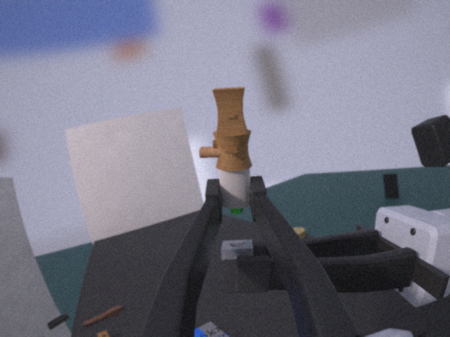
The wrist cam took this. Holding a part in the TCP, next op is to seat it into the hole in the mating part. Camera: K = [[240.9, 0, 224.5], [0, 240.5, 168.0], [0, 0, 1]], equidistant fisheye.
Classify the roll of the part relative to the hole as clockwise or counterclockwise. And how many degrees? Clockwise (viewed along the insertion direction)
Hard to tell from this view: probably between 36° clockwise and 1° counterclockwise. A closer look or another angle would help.

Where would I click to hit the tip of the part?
(236, 211)

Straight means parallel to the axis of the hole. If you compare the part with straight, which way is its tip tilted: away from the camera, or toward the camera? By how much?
Away from the camera, 21 degrees

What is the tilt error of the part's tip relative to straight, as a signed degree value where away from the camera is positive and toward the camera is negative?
+21°

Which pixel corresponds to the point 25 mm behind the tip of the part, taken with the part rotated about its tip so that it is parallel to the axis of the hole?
(234, 172)

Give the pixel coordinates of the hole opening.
(237, 244)

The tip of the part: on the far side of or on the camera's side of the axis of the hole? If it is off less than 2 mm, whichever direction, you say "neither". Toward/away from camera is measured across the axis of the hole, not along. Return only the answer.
far side

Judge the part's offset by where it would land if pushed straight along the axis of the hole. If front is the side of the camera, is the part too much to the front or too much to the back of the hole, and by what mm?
Too much to the back, 10.6 mm.

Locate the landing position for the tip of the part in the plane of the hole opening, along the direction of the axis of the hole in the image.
(238, 238)

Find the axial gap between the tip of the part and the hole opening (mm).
18.9

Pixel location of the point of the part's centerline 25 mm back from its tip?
(234, 176)
